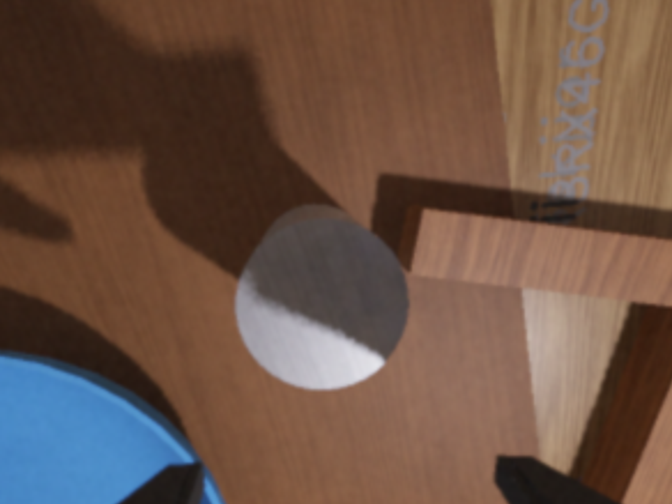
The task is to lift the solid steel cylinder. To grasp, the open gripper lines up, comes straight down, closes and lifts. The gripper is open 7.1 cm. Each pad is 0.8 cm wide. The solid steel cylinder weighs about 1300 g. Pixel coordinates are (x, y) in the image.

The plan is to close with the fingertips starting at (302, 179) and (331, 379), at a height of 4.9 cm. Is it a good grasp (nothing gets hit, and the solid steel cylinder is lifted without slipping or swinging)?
Yes.
